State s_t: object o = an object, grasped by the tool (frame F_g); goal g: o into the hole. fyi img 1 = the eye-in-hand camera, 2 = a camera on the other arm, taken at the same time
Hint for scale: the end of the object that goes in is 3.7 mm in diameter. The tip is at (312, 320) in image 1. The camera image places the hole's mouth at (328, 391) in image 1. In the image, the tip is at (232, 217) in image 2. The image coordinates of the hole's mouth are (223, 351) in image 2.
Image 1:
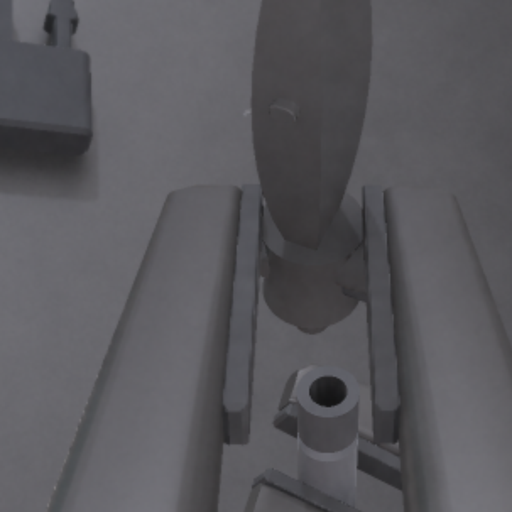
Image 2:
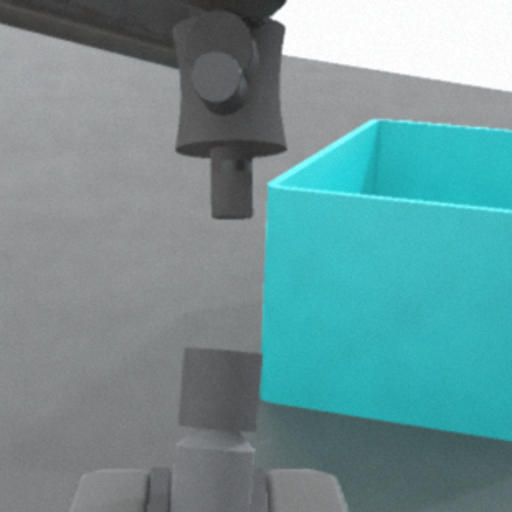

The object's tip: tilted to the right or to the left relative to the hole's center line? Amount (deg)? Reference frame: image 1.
0°

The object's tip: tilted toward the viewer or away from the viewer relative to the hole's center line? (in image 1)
Away

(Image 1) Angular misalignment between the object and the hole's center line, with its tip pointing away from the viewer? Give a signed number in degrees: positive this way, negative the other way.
6

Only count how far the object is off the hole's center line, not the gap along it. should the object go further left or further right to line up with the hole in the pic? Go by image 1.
further right

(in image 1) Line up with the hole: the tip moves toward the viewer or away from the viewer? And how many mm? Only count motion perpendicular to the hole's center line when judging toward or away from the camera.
Toward, 0.3 mm
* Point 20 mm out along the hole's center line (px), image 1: (329, 265)
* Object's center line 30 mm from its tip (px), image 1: (313, 111)
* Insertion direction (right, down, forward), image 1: [-0.03, 0.71, 0.71]
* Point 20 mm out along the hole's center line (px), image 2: (242, 115)
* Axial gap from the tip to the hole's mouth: 11.6 mm
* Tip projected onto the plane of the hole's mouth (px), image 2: (221, 351)
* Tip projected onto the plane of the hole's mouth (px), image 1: (312, 389)

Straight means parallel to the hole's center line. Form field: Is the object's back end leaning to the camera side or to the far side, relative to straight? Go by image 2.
The back end leans 2° to the camera side.

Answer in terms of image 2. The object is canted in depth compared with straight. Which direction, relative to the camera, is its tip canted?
Away from the camera
